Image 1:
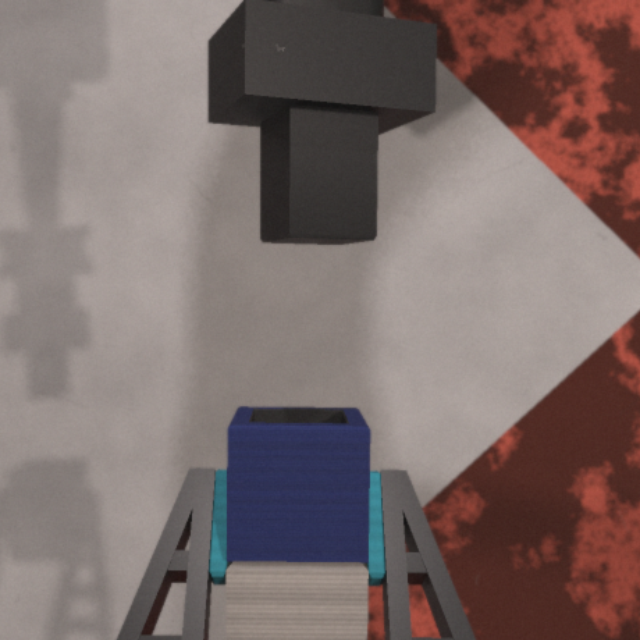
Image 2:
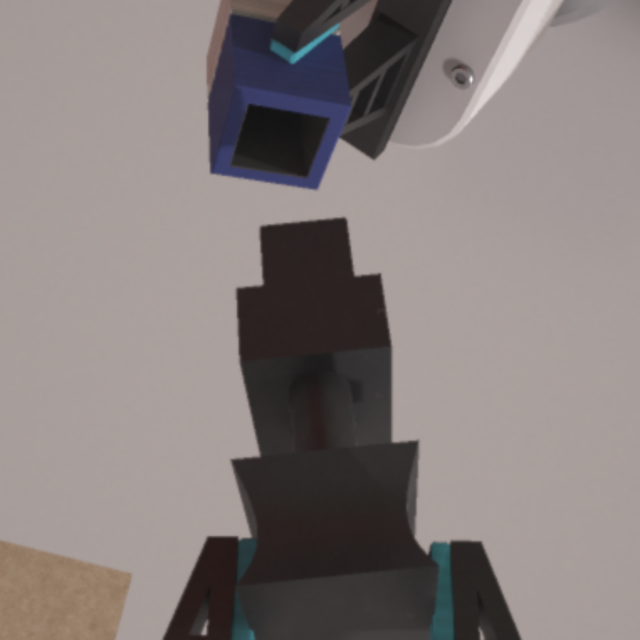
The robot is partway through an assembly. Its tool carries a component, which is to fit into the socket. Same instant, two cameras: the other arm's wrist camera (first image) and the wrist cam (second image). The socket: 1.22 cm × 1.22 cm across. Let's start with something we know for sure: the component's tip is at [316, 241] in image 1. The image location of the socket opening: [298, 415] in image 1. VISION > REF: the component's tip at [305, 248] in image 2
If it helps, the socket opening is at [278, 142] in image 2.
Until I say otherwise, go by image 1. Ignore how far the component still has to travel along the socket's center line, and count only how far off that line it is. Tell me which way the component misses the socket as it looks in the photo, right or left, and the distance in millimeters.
Right, 2.1 millimeters
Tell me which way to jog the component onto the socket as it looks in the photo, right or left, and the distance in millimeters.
Left, 2.1 millimeters
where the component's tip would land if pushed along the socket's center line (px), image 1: [314, 417]
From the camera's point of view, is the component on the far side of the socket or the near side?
The near side
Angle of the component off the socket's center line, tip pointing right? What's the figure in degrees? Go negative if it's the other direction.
0
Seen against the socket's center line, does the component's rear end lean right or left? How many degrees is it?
0°
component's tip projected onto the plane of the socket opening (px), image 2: [294, 134]
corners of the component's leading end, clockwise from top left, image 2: [261, 225], [344, 217], [347, 270], [269, 278]
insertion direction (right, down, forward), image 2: [-0.09, -0.82, 0.56]
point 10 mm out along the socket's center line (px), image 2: [283, 190]
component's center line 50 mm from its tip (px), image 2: [339, 591]
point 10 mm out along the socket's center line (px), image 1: [299, 340]
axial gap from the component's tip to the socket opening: 22.9 mm
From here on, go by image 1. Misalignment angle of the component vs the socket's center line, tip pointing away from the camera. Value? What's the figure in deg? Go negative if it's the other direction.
0
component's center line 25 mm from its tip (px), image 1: [318, 45]
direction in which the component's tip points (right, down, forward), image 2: [-0.09, -0.82, 0.56]
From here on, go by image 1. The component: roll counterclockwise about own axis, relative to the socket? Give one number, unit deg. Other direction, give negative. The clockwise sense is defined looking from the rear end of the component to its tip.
20
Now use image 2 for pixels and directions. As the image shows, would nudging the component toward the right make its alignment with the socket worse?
Yes
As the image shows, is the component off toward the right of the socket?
Yes
